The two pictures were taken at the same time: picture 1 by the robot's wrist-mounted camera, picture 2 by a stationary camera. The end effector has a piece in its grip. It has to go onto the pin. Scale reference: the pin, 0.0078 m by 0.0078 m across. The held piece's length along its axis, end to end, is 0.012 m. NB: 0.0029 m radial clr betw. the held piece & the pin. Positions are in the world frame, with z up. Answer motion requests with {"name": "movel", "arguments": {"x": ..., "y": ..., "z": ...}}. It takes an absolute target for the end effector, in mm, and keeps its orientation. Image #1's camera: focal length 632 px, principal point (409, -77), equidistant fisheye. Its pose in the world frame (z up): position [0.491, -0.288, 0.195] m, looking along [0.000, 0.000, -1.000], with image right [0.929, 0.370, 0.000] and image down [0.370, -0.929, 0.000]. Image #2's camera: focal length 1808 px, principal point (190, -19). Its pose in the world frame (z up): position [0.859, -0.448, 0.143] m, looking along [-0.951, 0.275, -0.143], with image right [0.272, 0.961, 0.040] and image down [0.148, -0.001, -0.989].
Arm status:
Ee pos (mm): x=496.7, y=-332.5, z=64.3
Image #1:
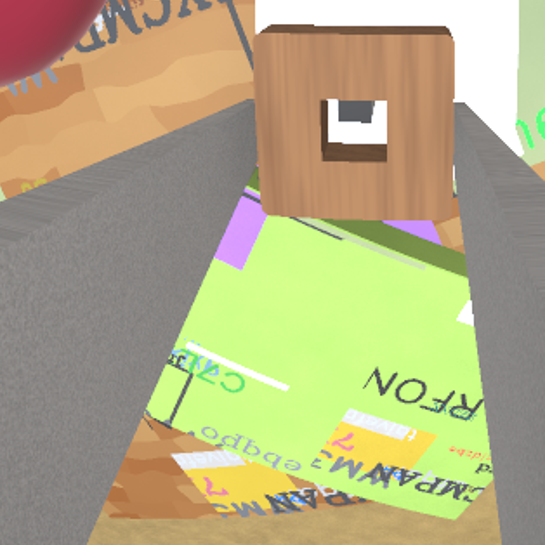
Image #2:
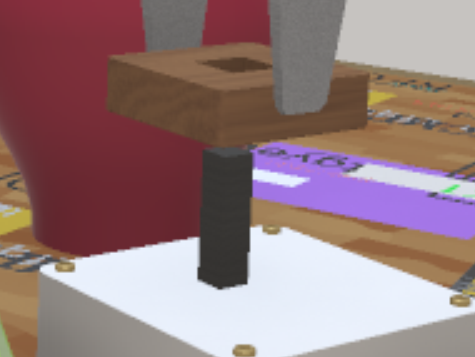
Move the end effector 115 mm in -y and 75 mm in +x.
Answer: {"name": "movel", "arguments": {"x": 571.7, "y": -447.5, "z": 64.3}}
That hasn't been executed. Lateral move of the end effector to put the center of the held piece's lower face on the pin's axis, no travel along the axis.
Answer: {"name": "movel", "arguments": {"x": 495.5, "y": -333.4, "z": 64.3}}
